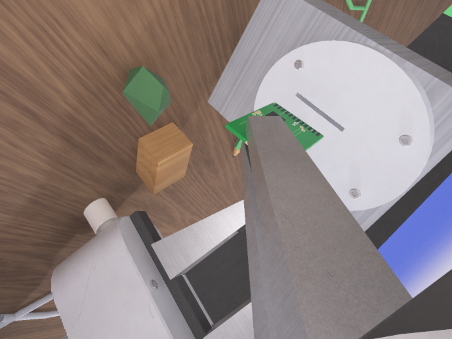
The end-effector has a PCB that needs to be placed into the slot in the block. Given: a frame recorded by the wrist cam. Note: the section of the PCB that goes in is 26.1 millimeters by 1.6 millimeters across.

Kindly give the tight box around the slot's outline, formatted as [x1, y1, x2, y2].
[294, 92, 344, 131]
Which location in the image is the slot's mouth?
(318, 111)
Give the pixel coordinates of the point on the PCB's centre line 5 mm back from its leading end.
(292, 122)
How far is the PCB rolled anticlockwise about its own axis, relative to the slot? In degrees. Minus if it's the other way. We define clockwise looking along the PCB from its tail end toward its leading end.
3
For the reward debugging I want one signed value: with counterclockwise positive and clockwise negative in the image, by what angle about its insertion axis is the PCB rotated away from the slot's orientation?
3°
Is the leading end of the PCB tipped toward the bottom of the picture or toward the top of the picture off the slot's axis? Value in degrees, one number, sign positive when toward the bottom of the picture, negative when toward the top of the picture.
-6
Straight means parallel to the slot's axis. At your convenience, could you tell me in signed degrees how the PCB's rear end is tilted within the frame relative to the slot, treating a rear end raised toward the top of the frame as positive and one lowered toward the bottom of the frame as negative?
-6°
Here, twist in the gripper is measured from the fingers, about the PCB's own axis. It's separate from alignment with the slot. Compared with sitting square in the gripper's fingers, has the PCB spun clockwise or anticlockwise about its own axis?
Clockwise
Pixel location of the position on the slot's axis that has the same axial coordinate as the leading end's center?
(307, 115)
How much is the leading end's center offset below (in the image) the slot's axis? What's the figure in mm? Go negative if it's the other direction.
0.5
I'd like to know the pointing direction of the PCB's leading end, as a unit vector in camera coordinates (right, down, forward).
[0.68, -0.22, 0.70]
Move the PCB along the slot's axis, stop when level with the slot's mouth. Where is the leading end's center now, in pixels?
(309, 115)
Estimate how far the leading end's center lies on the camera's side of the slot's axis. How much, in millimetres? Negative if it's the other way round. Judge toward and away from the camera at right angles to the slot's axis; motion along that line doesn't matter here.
-5.0
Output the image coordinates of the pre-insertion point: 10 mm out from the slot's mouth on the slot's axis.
(308, 114)
